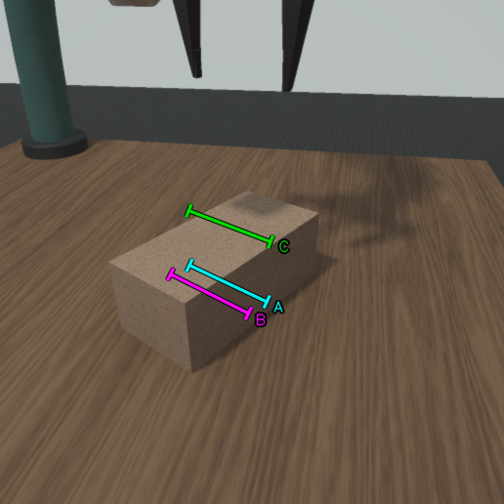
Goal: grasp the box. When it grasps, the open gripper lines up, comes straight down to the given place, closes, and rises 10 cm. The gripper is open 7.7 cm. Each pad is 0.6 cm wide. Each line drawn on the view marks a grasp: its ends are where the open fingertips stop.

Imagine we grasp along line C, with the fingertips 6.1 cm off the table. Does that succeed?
No.
